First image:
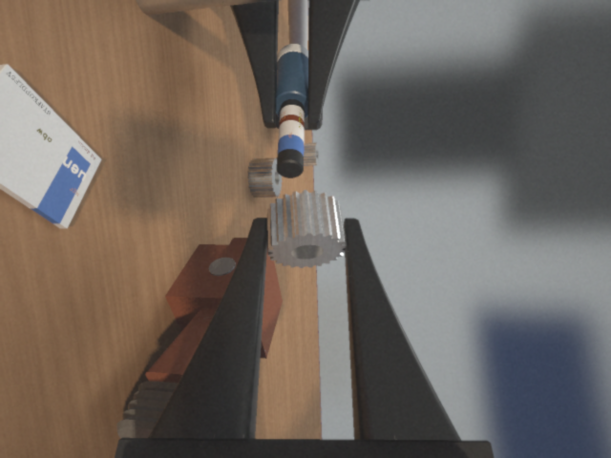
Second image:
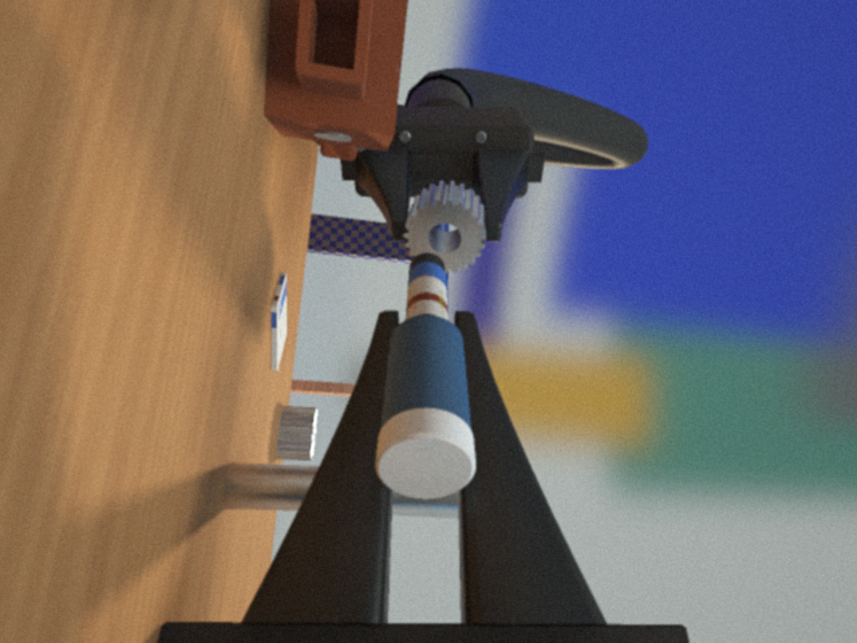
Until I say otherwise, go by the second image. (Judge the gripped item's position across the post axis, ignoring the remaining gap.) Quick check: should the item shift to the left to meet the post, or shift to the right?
It should shift to the left.
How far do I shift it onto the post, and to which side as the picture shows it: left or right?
5.8 mm to the left
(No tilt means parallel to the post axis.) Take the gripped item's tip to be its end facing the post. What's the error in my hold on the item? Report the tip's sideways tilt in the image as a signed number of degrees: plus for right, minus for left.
-4.8°
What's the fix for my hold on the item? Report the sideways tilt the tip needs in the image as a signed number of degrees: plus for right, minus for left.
4.8°
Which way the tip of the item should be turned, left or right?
It should be turned to the right.
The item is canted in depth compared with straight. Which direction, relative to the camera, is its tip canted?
Away from the camera
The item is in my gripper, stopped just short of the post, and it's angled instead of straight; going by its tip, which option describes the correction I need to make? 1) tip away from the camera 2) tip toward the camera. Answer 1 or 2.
2
